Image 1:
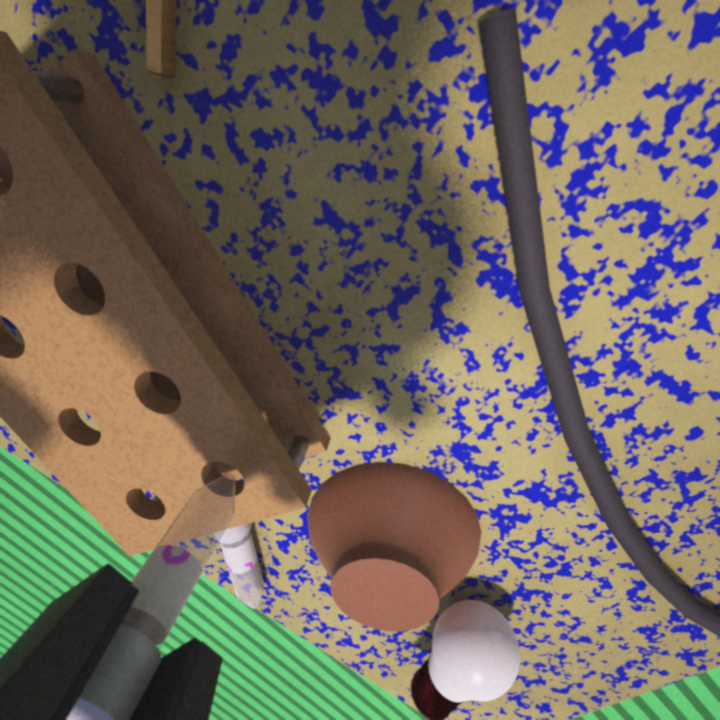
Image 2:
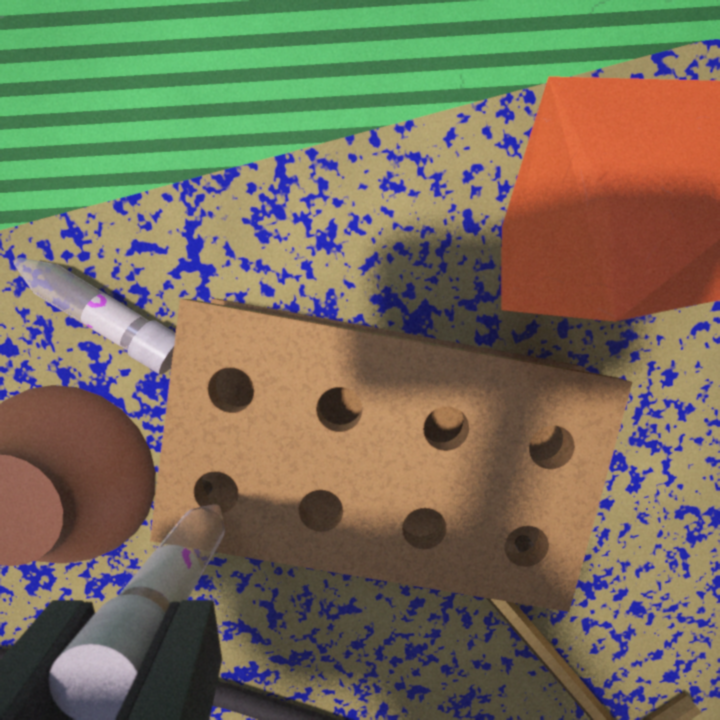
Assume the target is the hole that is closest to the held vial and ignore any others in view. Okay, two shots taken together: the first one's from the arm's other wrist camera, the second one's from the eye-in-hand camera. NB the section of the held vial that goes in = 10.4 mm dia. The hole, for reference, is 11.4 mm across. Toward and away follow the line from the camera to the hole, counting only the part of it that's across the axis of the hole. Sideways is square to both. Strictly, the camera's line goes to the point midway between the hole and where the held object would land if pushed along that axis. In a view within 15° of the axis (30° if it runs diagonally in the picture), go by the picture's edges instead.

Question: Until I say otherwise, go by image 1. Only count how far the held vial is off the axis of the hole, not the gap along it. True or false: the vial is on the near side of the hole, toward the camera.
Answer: True

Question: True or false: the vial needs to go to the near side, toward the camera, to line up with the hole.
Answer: False

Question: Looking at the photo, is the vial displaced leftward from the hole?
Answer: No

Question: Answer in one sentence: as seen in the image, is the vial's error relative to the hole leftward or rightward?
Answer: Its error is rightward.
